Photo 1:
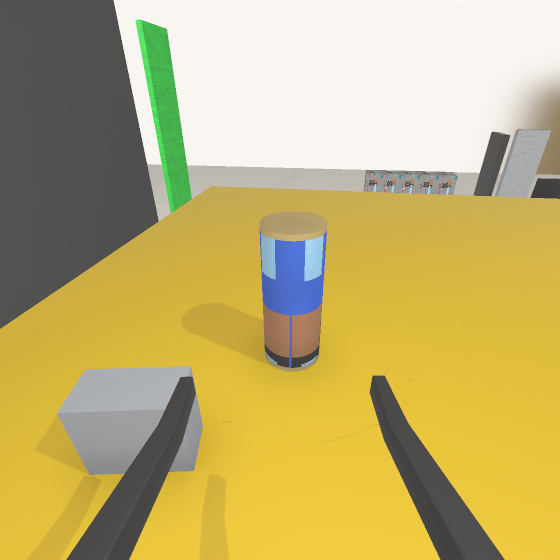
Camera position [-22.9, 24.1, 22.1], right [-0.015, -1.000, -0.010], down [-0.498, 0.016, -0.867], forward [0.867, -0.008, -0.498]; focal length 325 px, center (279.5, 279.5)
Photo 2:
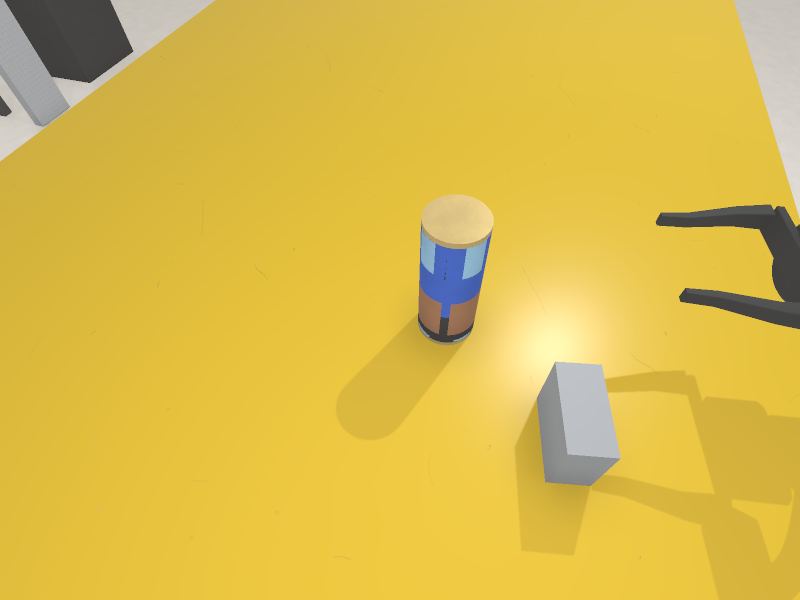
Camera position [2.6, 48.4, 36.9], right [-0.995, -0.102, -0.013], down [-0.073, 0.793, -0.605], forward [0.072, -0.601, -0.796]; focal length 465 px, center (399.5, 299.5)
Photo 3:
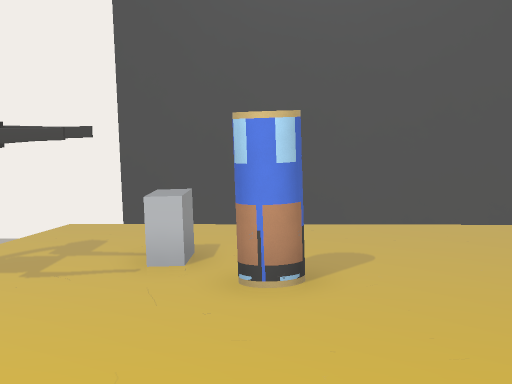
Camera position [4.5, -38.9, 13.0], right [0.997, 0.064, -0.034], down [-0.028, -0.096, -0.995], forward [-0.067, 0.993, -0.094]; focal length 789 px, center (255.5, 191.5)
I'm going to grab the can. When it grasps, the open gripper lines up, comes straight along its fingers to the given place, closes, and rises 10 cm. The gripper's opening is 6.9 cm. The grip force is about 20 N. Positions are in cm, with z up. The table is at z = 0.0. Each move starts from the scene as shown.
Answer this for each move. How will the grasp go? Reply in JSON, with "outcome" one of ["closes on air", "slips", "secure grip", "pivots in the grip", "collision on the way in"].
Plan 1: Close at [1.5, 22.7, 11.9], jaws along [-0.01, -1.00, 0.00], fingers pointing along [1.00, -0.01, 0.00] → {"outcome": "secure grip"}
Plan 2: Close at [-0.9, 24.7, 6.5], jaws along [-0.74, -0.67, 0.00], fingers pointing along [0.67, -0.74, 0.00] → {"outcome": "collision on the way in"}
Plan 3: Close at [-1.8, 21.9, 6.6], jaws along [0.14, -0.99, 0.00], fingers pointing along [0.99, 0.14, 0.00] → {"outcome": "closes on air"}
